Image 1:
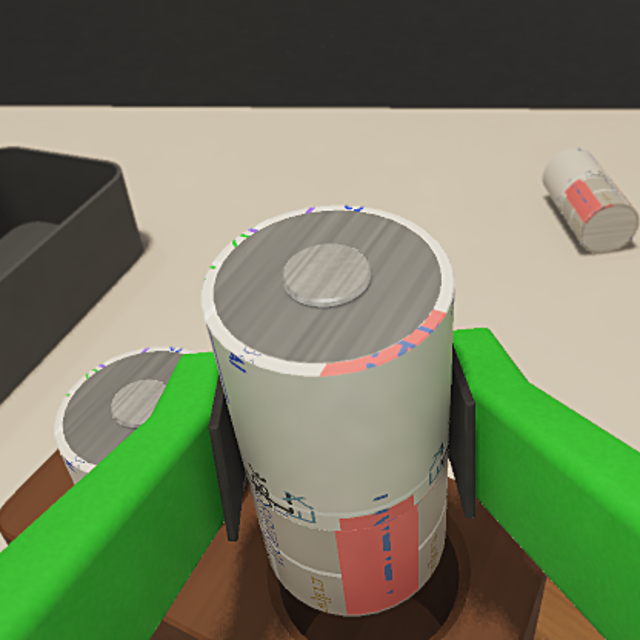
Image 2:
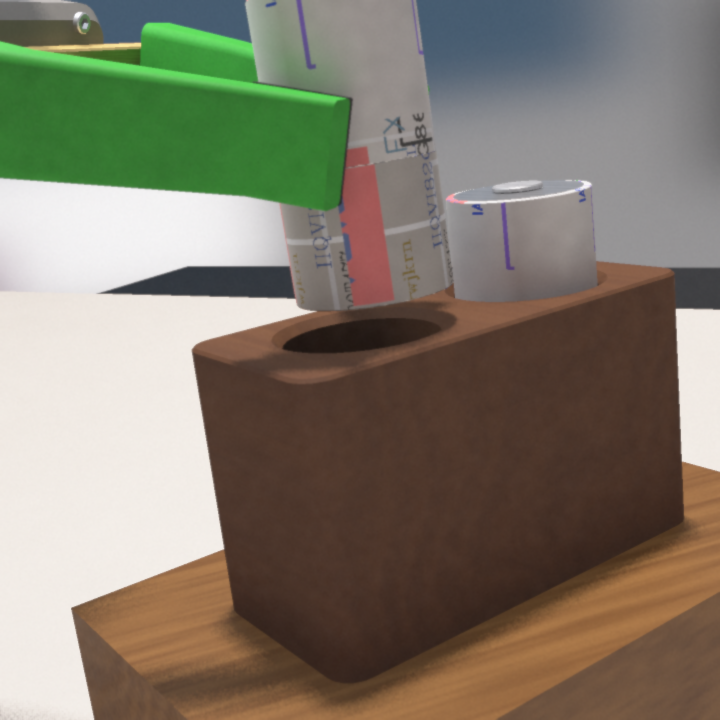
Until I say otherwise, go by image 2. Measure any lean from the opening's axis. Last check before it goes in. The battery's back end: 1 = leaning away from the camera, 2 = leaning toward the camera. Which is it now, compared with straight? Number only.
1

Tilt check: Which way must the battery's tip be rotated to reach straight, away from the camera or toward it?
The tip must be rotated 2° away from the camera.

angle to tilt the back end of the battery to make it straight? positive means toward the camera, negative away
+2°

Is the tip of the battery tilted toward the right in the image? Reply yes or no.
yes

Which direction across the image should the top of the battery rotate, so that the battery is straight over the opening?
Right

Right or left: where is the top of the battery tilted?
left

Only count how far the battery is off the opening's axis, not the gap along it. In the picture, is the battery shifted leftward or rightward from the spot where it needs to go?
It's shifted rightward.
